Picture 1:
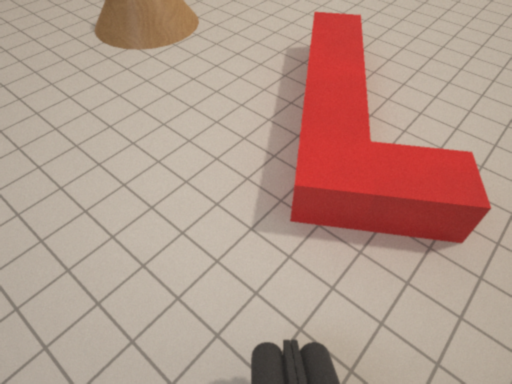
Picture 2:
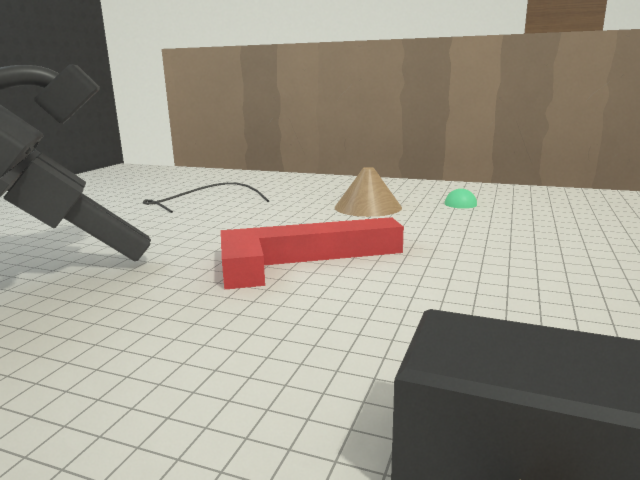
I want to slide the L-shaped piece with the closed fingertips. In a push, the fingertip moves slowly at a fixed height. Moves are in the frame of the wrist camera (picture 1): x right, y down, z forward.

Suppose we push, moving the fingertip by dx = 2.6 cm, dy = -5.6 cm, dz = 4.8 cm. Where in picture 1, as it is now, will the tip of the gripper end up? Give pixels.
(340, 179)

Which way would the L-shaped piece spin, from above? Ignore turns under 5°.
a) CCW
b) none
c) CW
b
